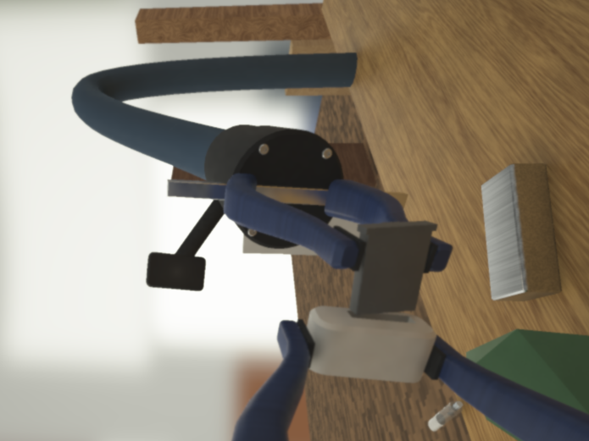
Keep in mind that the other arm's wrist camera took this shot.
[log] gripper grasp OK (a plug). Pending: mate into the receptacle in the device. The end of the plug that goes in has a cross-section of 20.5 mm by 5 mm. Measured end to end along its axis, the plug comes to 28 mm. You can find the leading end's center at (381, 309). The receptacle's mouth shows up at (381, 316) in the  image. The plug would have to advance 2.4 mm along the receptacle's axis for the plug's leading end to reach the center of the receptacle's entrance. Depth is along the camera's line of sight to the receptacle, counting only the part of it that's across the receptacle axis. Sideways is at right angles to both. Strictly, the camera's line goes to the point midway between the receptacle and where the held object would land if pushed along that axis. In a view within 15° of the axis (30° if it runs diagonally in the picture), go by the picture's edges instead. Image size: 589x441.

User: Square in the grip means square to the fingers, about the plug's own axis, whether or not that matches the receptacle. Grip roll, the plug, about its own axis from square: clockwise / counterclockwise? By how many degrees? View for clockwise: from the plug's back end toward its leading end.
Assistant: 0°

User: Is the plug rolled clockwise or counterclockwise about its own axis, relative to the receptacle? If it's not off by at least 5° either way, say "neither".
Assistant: counterclockwise

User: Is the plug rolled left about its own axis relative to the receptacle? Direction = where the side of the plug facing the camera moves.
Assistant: no

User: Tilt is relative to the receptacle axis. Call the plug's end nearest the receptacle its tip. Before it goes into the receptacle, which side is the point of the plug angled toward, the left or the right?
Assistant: It's angled toward the right.

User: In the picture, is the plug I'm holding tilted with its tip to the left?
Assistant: No

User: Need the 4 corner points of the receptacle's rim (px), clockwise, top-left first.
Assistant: (346, 310), (409, 316), (416, 323), (351, 317)

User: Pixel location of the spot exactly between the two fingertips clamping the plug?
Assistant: (396, 258)

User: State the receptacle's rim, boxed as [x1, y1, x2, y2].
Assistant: [346, 310, 416, 323]

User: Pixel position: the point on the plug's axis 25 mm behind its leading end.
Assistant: (395, 235)

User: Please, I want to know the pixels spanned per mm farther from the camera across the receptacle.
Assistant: 1.1

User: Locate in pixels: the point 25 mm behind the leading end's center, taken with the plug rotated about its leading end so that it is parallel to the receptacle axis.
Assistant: (403, 235)

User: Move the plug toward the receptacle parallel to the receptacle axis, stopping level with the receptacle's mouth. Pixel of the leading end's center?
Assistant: (380, 316)
